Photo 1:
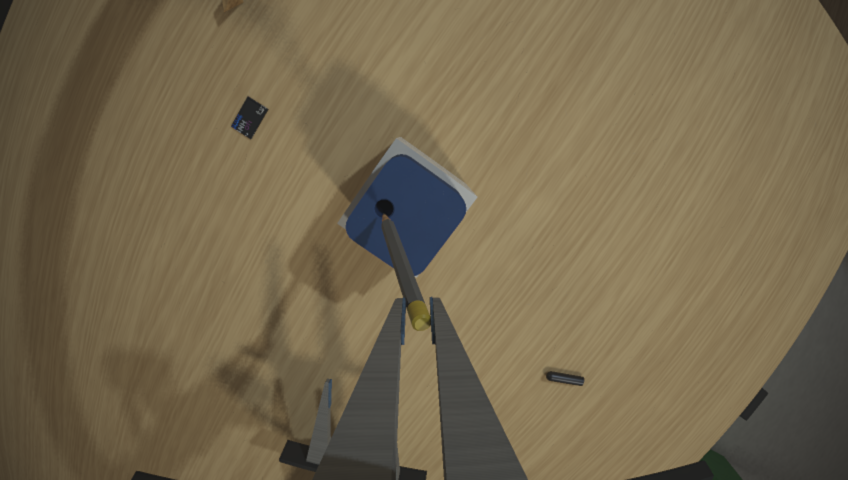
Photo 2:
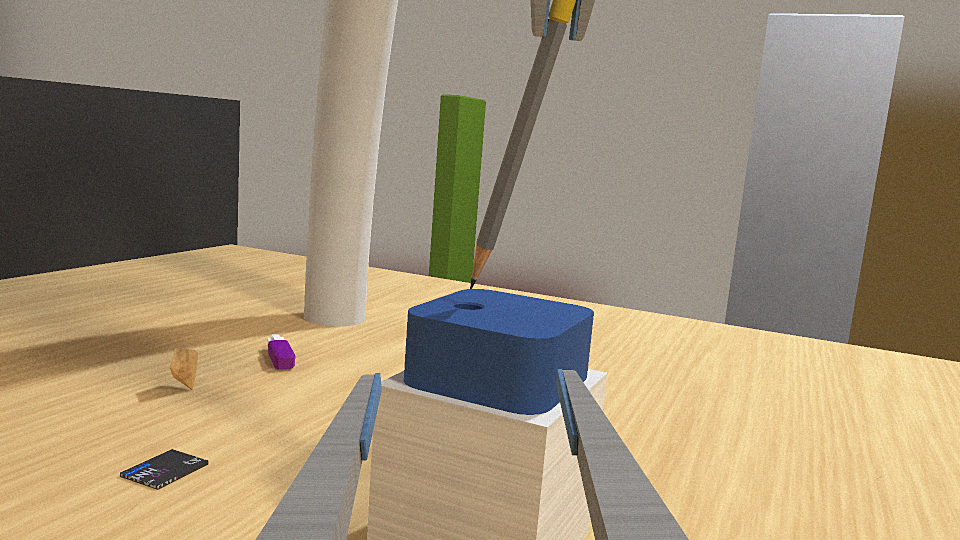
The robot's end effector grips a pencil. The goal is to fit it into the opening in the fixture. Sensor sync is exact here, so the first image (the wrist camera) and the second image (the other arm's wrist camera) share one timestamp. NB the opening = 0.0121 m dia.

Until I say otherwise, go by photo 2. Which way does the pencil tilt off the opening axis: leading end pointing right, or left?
Left

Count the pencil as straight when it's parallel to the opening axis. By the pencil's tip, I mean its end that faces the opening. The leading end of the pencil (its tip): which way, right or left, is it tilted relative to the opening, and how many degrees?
Left, 13°

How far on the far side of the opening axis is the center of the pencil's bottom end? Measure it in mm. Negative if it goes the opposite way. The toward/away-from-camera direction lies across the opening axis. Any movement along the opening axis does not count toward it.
-1.5

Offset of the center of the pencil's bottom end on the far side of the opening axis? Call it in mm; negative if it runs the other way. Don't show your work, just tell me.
-1.5

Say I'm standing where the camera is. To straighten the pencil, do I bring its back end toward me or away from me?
Away

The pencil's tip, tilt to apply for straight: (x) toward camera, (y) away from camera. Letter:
x

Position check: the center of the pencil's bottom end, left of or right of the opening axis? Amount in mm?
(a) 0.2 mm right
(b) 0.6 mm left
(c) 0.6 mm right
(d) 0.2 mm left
c

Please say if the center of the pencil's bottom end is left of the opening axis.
No

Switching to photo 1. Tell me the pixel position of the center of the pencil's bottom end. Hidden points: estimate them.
(383, 213)

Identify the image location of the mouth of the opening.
(383, 208)

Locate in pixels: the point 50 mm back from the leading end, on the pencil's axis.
(395, 247)

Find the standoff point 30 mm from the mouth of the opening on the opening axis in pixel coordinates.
(379, 218)

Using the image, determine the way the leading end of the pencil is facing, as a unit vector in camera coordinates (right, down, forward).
[-0.21, -0.41, 0.89]

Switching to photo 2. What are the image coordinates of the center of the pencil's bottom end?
(470, 288)

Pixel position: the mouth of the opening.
(468, 305)

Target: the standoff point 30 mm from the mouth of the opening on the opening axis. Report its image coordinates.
(473, 232)

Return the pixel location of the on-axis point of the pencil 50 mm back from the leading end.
(509, 170)

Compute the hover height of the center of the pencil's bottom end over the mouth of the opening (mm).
7.4 mm

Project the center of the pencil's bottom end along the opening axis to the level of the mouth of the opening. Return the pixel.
(469, 306)

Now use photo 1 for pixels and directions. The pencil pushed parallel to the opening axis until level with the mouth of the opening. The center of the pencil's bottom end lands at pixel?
(384, 211)

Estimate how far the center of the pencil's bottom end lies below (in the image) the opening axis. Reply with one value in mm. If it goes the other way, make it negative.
1.6
